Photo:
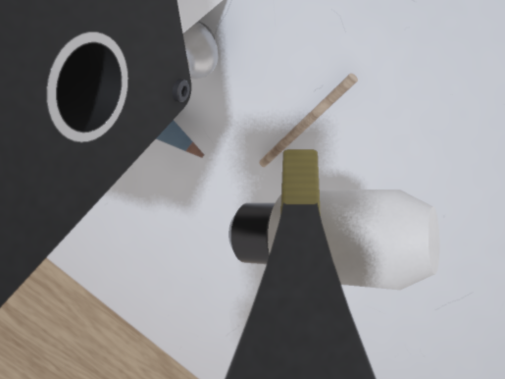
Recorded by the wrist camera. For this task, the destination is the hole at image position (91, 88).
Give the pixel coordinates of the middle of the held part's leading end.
(240, 232)
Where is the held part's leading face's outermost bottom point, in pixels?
(238, 253)
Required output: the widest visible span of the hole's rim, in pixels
92
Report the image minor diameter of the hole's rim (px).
65
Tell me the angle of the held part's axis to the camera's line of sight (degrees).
57
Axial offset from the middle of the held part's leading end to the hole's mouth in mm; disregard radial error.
16 mm
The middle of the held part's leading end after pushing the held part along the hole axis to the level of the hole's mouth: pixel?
(184, 216)
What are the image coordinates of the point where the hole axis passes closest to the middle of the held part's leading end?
(176, 106)
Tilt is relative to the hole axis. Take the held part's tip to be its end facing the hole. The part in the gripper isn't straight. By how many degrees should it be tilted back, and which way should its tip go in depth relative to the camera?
15°, tip toward the camera
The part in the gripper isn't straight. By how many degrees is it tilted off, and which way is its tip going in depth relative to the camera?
15°, tip away from the camera
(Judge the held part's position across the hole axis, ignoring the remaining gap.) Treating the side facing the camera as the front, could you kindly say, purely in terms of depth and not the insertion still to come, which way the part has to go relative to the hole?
Toward the front
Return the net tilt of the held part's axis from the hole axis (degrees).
19
